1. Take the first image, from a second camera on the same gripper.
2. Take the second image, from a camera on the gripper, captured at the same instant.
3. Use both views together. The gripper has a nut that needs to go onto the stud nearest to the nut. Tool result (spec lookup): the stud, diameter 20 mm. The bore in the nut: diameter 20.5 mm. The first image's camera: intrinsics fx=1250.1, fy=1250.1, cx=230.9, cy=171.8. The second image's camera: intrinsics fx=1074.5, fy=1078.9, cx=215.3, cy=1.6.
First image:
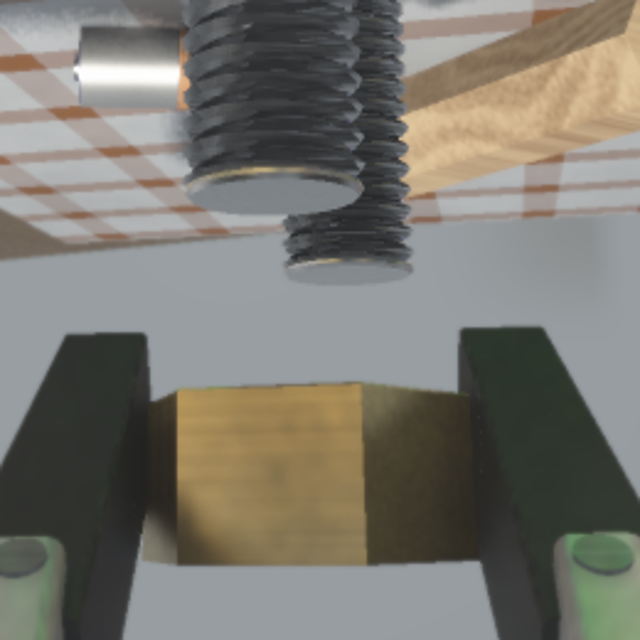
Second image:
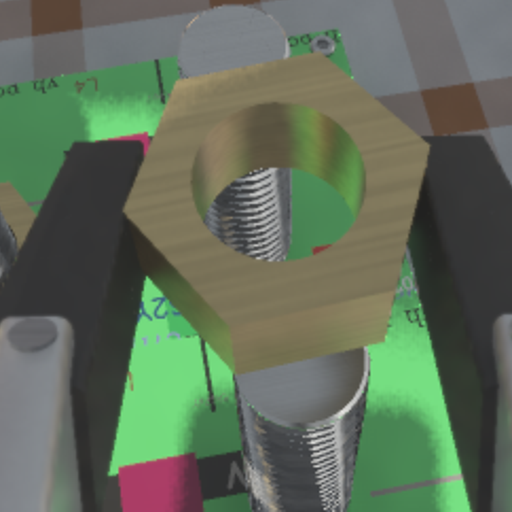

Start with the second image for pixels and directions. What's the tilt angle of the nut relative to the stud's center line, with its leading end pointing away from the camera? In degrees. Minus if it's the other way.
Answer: 1.6
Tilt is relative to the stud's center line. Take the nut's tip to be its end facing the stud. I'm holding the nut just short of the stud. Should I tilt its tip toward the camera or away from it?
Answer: Toward the camera.
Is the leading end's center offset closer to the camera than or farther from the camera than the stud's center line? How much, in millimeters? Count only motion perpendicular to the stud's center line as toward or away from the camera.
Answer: farther, 8 mm
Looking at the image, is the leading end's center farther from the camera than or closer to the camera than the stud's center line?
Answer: farther
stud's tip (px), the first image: (273, 198)
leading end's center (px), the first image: (302, 399)
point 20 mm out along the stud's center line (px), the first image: (277, 385)
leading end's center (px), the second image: (279, 238)
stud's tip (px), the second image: (300, 356)
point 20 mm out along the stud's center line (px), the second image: (301, 300)
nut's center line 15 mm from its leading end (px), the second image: (278, 185)
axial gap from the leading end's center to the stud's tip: 21 mm
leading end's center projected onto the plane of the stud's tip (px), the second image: (281, 302)
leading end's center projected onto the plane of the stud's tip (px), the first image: (298, 213)
